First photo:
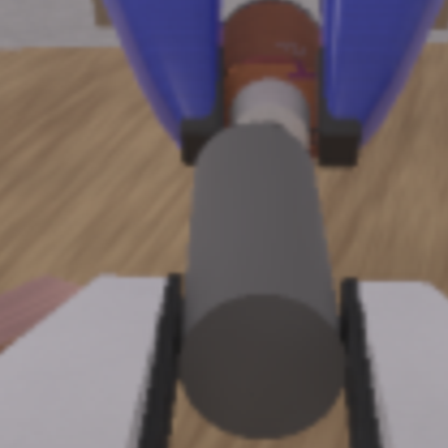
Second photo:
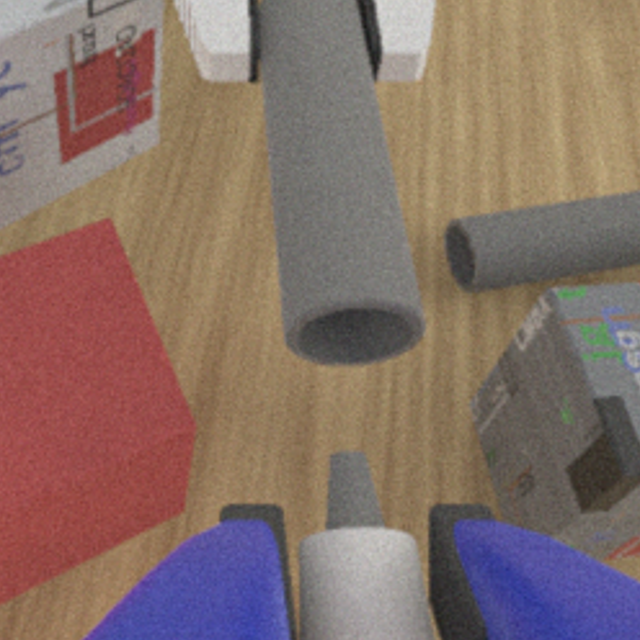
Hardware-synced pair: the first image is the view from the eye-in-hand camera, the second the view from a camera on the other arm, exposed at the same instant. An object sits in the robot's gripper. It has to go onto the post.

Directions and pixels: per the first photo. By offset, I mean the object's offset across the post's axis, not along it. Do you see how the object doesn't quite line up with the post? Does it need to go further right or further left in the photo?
It needs to go further right.

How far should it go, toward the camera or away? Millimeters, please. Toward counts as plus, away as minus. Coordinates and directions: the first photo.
-1.0 mm

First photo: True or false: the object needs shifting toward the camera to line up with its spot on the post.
False

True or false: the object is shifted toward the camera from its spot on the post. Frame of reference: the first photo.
True

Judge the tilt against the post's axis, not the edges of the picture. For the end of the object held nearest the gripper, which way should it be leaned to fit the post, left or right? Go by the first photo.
left

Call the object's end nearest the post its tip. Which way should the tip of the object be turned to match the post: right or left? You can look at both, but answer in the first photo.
Right
